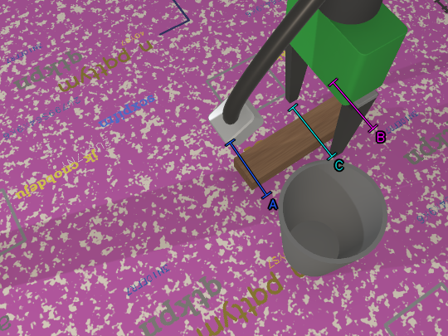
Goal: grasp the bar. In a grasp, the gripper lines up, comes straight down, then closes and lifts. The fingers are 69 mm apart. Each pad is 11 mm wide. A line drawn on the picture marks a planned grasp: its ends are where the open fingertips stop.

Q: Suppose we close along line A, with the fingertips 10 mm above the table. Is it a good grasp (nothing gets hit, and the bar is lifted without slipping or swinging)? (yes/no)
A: yes
